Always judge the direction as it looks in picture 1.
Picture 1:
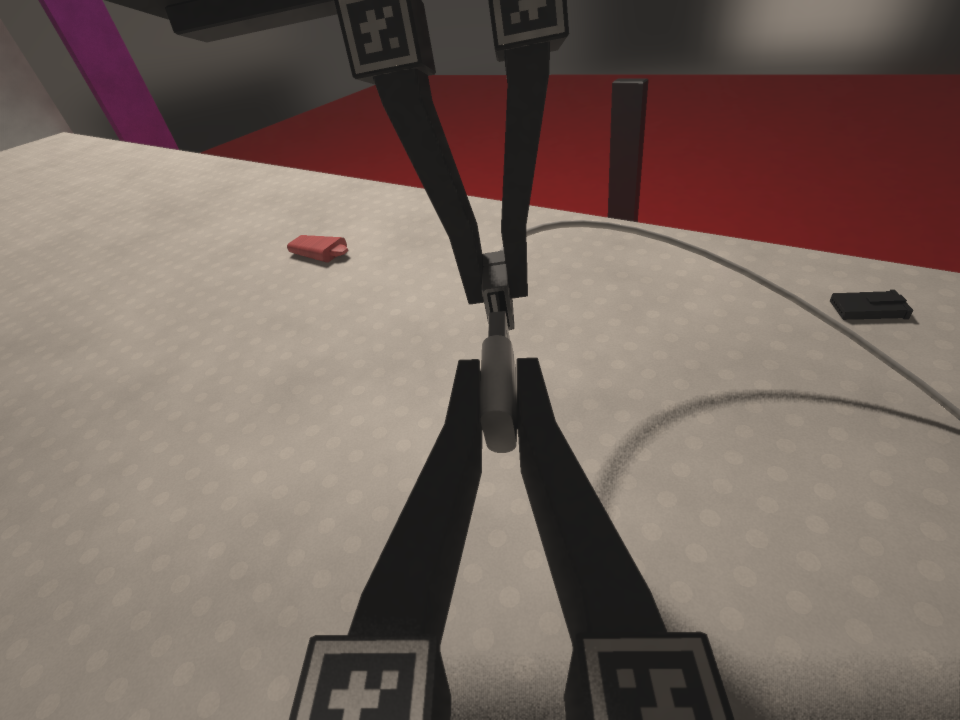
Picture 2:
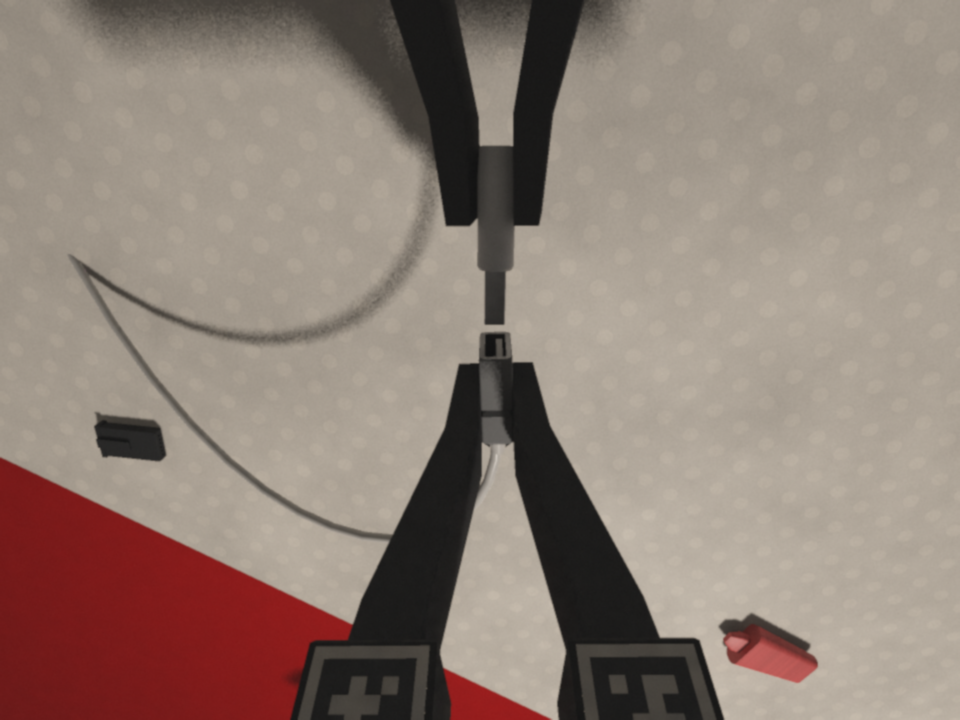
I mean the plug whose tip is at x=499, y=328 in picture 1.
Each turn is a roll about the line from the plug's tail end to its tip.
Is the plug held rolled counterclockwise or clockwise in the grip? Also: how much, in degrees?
7° counterclockwise
